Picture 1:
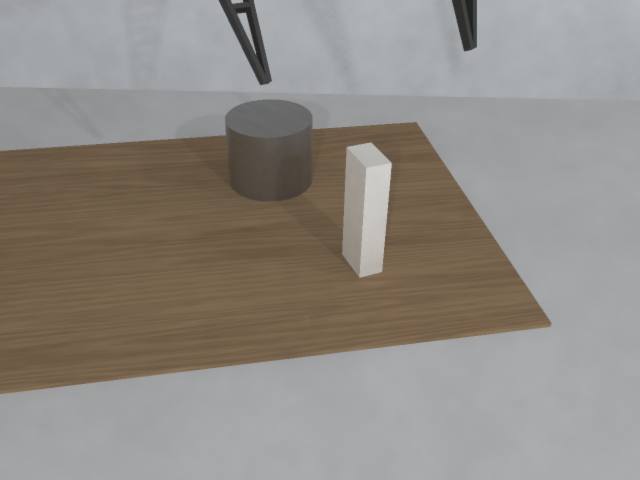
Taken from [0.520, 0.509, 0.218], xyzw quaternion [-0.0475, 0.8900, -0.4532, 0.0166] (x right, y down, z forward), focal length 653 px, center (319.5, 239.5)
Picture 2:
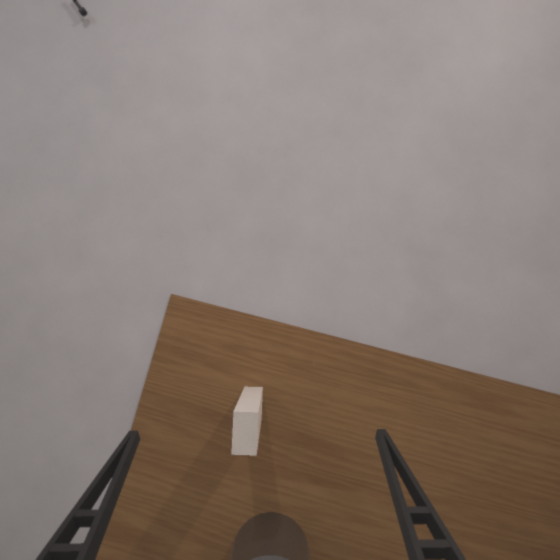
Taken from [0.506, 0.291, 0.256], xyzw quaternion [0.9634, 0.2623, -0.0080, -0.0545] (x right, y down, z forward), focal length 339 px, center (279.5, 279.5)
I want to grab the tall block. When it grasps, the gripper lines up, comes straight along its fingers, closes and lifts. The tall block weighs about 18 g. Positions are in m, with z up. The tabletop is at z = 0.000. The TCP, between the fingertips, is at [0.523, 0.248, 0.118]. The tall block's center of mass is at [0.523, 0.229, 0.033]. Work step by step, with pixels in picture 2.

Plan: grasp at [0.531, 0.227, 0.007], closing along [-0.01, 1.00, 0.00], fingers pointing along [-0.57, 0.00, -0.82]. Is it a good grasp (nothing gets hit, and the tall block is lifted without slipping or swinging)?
Open fingertips: [227, 473] and [293, 356]
Their height above the table: 0.007 m
Way in: clear.
The fingers overlap it by 0.008 m from their tips.
They meet a corner or a slope.
That's too steep for friction to hold.
Answer: No
